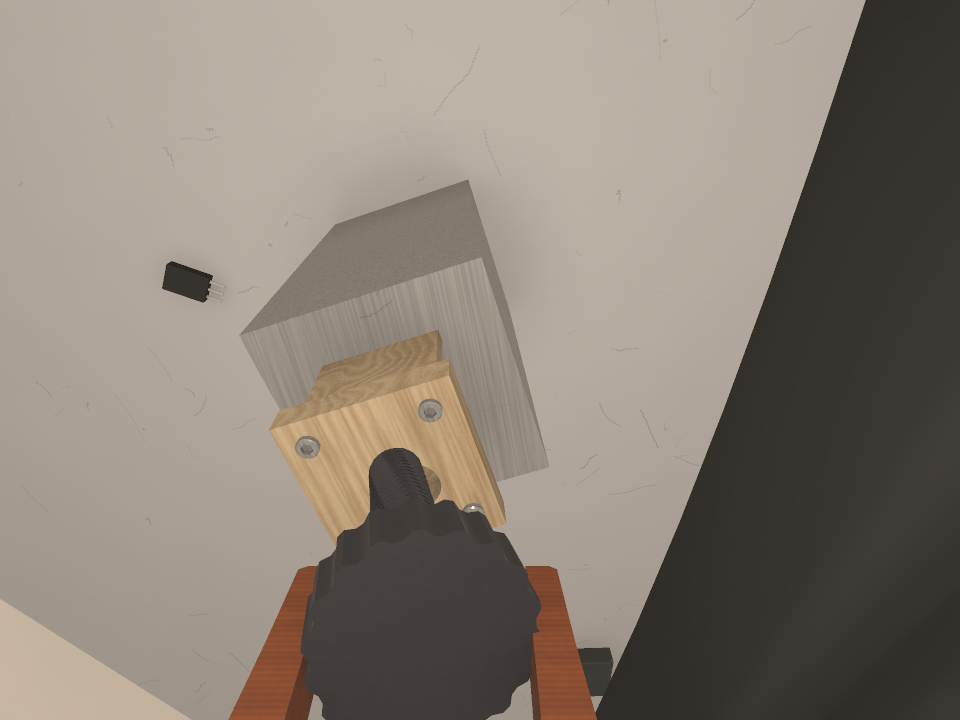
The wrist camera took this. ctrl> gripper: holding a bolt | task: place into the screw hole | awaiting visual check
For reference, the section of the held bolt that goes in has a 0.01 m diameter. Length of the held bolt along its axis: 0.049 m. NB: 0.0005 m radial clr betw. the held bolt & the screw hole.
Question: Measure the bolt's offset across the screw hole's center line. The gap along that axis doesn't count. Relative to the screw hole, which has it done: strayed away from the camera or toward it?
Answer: toward
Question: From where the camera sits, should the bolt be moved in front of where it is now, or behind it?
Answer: behind
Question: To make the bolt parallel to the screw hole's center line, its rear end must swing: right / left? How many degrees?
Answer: 7 degrees left
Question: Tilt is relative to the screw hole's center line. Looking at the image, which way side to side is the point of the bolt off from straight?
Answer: Left
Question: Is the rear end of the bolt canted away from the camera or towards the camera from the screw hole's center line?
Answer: towards
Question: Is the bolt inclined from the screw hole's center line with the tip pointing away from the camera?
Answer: yes
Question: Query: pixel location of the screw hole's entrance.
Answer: (413, 486)
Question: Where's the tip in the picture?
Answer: (395, 472)
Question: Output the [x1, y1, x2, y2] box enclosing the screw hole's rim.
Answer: [386, 464, 441, 508]
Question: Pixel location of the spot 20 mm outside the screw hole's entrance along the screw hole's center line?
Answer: (406, 562)
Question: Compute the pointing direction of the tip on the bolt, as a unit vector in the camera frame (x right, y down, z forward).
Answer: [-0.21, -0.15, 0.97]
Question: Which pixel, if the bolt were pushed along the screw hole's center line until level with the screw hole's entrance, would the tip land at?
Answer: (398, 452)
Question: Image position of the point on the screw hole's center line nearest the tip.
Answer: (411, 508)
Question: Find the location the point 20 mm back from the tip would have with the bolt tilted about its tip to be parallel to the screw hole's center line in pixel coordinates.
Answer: (383, 554)
